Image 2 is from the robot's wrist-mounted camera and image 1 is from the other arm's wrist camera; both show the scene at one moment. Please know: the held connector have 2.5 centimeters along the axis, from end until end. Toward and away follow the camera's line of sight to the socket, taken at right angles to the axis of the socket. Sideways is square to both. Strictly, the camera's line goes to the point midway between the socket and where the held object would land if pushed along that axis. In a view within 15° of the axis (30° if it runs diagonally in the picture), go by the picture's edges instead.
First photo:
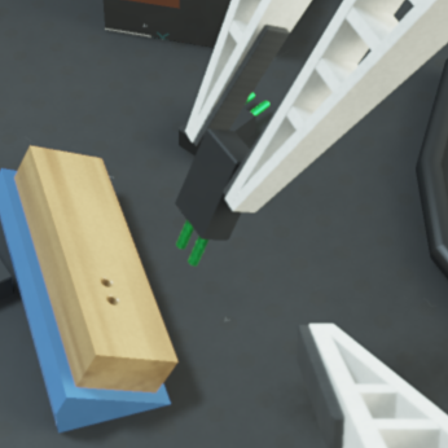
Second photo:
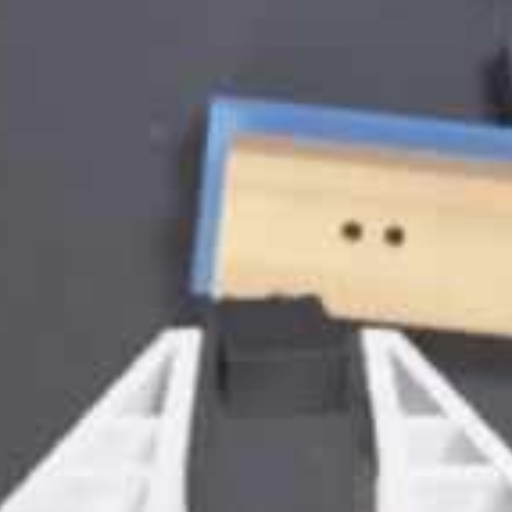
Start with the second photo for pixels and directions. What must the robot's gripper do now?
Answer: Swing the held connector's rear end 8° left, pivoting on its tip. Roll it 7° clockwise, as seen from its rear end. Shift the held connector 13.8 mm right and 2.0 mm away from the camera. Then slide it straight in.

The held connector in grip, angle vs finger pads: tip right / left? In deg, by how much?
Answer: left, 8°
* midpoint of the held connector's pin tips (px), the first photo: x=186, y=254
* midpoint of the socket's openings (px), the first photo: x=109, y=290
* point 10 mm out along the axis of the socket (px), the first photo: x=129, y=258
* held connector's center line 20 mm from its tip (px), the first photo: x=225, y=167
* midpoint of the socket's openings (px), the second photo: x=373, y=235
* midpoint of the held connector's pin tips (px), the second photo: x=252, y=301
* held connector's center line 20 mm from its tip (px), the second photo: x=280, y=367
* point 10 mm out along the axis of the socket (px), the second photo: x=378, y=262
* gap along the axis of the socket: 25.7 mm
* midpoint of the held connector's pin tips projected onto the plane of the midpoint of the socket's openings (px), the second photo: x=256, y=226
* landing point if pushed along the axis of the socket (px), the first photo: x=129, y=341

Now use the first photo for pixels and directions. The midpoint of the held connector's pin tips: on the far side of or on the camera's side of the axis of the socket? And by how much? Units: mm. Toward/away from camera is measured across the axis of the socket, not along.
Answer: camera's side, 10.6 mm

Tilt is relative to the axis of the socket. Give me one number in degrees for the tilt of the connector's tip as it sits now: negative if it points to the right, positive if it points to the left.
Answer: -8°

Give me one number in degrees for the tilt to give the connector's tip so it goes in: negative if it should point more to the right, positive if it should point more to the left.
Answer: +8°
